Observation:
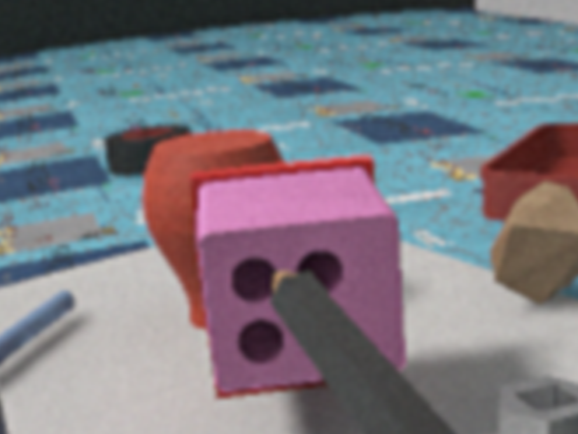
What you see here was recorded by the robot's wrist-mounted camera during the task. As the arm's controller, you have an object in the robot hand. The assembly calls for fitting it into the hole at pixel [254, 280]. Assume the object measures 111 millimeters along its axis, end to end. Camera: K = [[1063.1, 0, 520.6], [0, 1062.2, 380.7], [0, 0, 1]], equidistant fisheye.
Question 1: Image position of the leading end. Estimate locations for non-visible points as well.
(277, 273)
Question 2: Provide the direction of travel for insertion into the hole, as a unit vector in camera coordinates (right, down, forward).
[-0.28, -0.39, 0.88]
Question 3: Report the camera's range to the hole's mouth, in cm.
22.2 cm
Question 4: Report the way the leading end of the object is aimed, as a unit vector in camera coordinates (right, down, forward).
[-0.42, -0.36, 0.83]
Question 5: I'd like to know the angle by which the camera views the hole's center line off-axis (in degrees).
18
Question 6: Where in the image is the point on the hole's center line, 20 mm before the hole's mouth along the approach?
(259, 311)
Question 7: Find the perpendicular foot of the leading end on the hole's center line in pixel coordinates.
(262, 326)
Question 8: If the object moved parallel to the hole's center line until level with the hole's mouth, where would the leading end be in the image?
(268, 232)
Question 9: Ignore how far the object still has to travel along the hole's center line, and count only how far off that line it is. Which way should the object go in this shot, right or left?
It should go left.
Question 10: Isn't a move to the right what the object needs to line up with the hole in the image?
No
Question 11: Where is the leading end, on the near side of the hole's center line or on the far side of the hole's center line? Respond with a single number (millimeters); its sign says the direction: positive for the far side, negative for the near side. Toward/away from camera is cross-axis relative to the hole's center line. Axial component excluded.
-9.4
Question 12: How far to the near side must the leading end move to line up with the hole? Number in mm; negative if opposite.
-9.4
